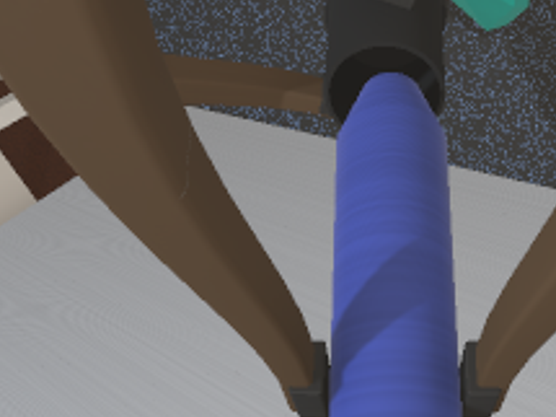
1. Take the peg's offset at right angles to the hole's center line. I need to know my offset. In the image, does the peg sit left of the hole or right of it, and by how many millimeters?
Right of it, 2 mm
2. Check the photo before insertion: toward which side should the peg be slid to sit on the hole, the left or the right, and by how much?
The left, 2 mm
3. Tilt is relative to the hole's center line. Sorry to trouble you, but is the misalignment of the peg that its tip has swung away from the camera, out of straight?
No
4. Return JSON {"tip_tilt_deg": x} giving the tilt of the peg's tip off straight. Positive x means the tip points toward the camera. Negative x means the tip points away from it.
{"tip_tilt_deg": 2}
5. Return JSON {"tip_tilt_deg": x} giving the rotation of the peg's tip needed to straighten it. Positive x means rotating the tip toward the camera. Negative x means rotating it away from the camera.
{"tip_tilt_deg": -2}
